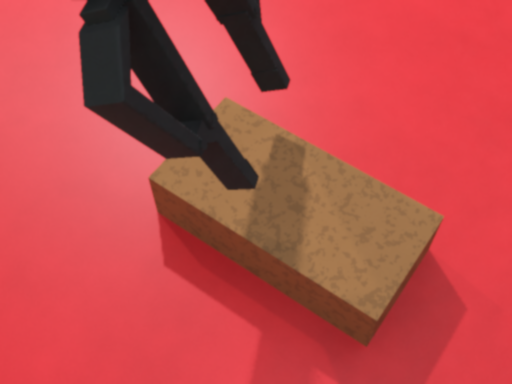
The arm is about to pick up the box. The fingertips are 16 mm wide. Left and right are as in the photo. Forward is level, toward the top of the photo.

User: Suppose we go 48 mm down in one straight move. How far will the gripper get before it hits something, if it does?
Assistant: About 22 mm
